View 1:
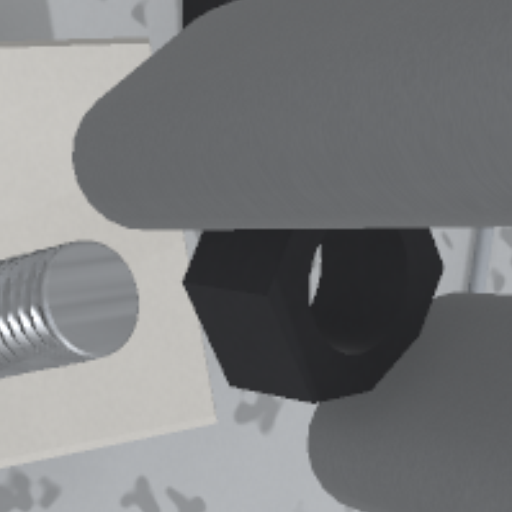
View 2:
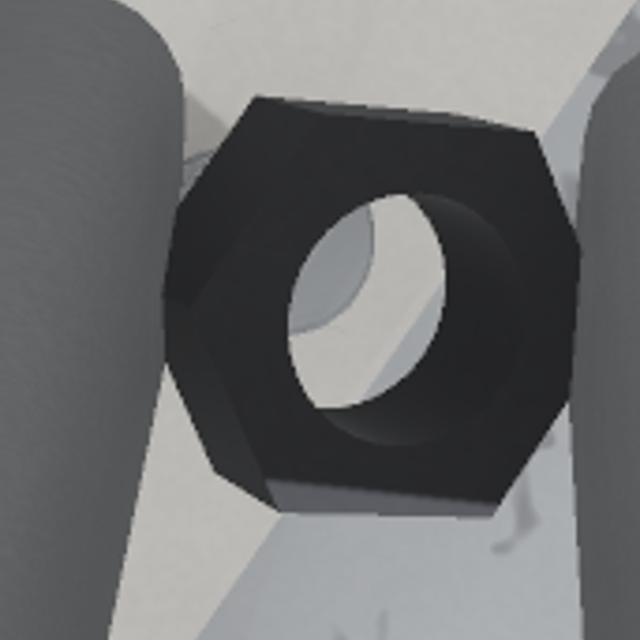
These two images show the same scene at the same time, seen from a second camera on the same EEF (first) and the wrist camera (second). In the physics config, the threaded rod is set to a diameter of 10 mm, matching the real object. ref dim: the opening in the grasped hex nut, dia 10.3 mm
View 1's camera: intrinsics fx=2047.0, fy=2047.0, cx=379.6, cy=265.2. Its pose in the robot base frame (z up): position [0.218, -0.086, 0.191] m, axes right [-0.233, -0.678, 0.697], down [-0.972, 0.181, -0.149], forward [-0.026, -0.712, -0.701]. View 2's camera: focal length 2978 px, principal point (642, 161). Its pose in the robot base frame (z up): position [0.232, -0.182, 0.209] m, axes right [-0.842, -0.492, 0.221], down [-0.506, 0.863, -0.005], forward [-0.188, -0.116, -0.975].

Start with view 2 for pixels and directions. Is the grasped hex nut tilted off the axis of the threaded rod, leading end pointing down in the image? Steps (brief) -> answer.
Leading end at (334, 289)
10 mm back along its center line: (423, 325)
If it were straight, that would be at (364, 299)
The difference has a component of 27.7 px down in the image
At about 25.19 px/mm, that's 27.7 / 25.19 = 1.1 mm
Its back end leans asin(1.1 / 10) = 6° that way, so its leading end points up in the image
Answer: no

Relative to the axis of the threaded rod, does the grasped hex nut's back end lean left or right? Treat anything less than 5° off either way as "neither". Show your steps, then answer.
Leading end at (334, 289)
10 mm back along its center line: (423, 325)
If it were straight, that would be at (364, 299)
The difference has a component of 59.7 px right
At about 25.03 px/mm, that's 59.7 / 25.03 = 2.4 mm
Its back end leans asin(2.4 / 10) = 14° that way, so its leading end points left
Answer: right

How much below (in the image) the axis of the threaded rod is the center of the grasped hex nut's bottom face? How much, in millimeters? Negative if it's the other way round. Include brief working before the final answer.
Leading end at (334, 289), threaded rod at (281, 239)
Gap along the axis ≈ 23.3 mm
Pushed straight on, it lands at (279, 272)
Its miss has a component of 33.7 px down in the image
Scale that way ≈ 19.82 px/mm
Offset = 33.7 / 19.82 = 1.7 mm
Answer: 1.7

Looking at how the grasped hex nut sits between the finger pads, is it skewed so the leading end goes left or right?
left
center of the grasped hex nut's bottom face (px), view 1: (272, 268)
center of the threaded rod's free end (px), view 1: (93, 298)
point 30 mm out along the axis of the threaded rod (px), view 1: (348, 239)
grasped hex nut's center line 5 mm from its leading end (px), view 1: (323, 275)
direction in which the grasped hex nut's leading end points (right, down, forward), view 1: [-0.75, -0.11, 0.65]
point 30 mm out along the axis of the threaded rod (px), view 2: (357, 254)
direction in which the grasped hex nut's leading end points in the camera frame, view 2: [-0.45, -0.11, 0.89]
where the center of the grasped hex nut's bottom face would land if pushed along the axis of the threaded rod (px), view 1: (81, 310)
